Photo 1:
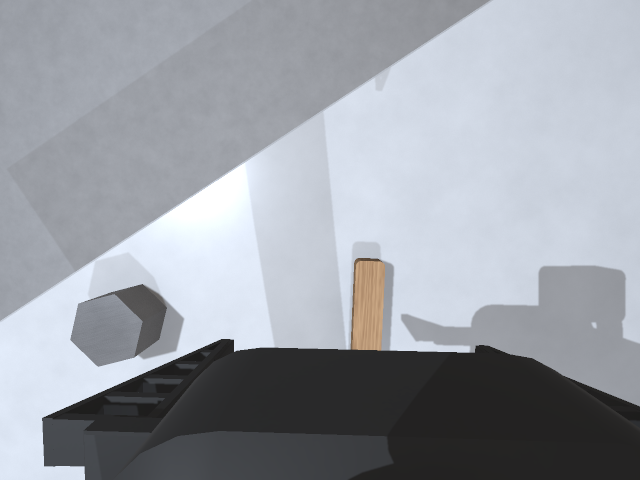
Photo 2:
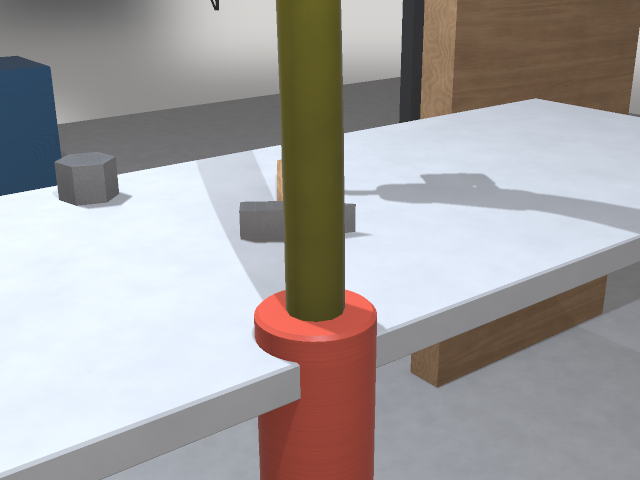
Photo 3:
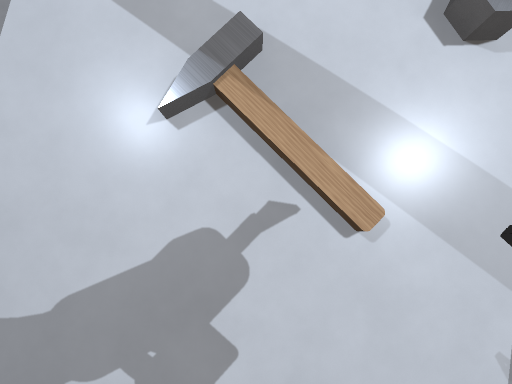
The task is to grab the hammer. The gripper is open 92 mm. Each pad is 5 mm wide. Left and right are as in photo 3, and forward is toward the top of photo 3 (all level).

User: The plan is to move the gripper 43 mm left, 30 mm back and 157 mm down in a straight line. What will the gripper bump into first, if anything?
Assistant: Nothing
